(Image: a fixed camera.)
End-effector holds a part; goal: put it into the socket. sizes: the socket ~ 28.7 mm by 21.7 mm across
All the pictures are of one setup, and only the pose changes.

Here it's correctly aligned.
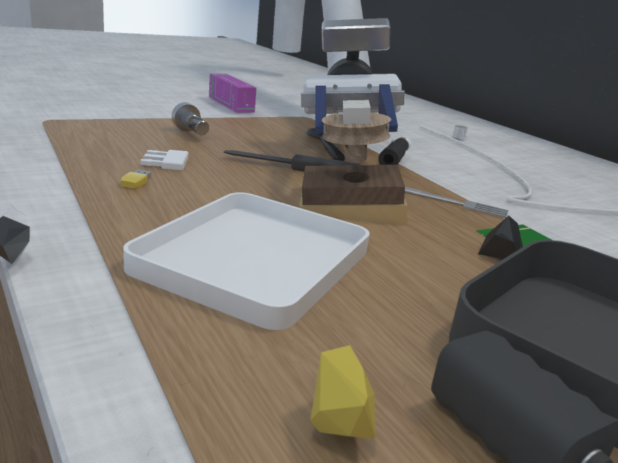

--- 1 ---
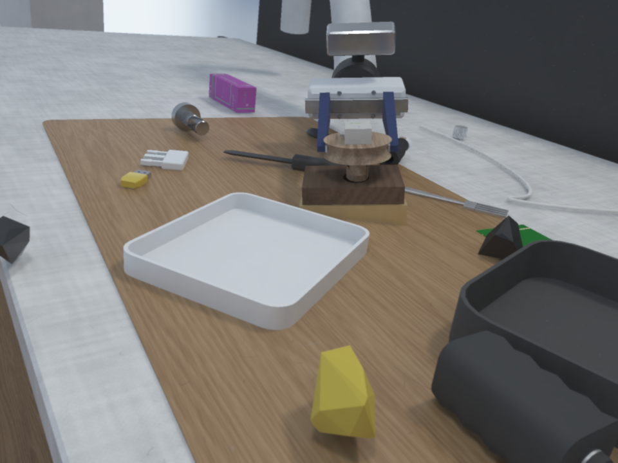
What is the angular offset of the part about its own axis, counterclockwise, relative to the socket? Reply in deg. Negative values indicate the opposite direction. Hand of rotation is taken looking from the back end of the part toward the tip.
0

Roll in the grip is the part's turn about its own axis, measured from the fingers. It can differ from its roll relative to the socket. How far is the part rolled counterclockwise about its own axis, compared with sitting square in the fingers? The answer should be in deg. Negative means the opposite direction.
1

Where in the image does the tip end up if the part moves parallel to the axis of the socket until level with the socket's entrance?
(357, 177)

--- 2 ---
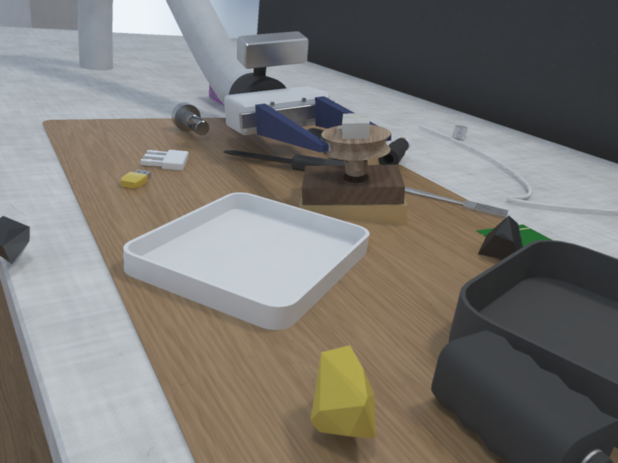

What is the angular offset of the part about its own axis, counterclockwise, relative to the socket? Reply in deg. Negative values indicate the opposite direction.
-2

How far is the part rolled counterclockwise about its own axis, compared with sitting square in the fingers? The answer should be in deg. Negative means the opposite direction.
-32

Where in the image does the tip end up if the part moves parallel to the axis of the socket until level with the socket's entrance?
(356, 179)

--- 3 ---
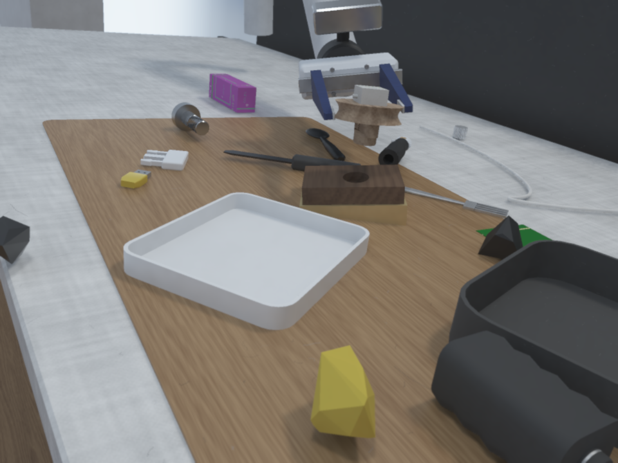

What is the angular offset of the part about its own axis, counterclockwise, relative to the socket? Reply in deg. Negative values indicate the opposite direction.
9

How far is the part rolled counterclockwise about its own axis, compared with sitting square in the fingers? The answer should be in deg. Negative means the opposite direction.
5

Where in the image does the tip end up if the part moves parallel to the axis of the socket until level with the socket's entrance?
(363, 177)

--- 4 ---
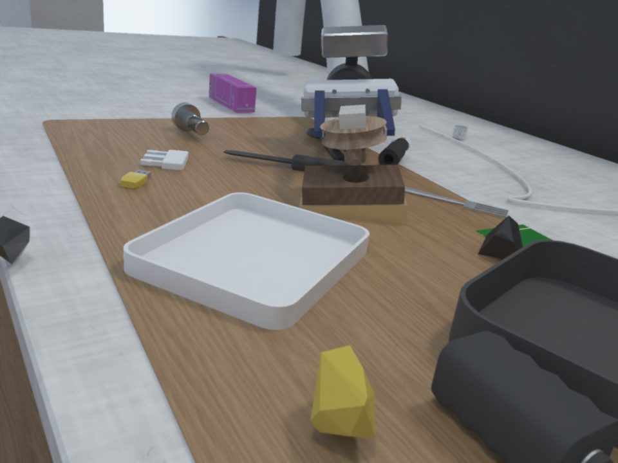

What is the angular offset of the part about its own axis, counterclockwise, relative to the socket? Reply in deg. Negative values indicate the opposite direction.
-3

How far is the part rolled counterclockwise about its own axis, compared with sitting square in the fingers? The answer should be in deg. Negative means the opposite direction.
-3

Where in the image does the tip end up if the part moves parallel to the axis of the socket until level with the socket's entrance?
(355, 170)

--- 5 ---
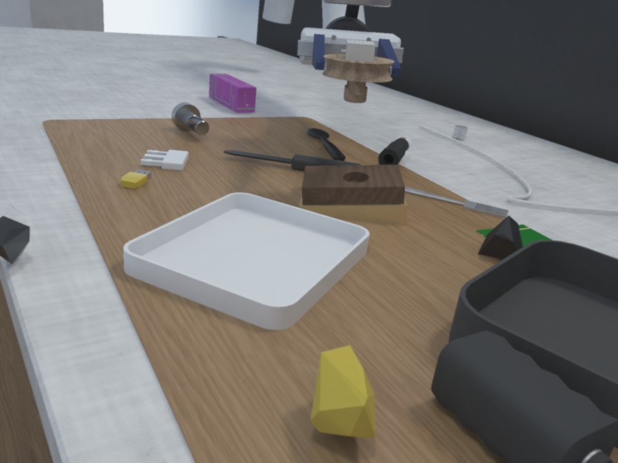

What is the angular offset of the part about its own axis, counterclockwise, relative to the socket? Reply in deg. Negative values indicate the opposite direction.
0

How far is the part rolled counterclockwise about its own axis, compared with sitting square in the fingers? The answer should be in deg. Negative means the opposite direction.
-2

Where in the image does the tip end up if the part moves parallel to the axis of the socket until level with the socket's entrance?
(354, 175)

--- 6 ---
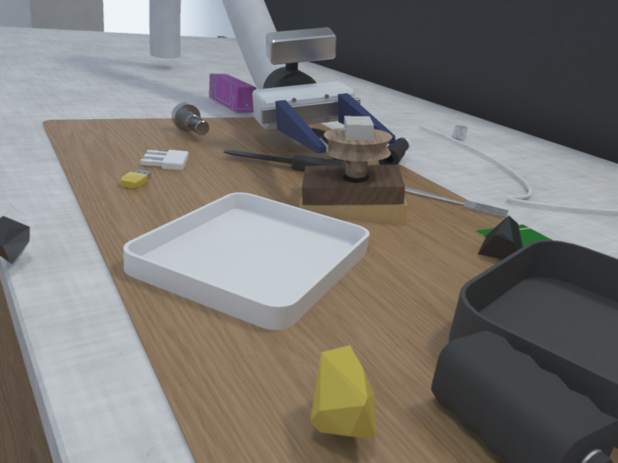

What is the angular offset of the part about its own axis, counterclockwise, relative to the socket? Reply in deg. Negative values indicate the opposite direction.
3

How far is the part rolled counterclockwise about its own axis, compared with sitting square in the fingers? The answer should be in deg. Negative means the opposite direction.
-16

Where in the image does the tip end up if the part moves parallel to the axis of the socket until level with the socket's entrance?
(355, 176)

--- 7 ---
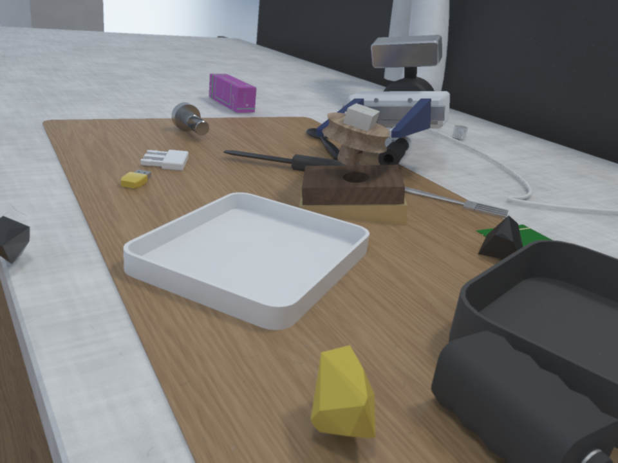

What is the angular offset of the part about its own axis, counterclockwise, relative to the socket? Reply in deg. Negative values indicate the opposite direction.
-15

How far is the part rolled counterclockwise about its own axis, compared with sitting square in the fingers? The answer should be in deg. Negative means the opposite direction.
4

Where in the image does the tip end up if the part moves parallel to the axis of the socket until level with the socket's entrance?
(348, 176)
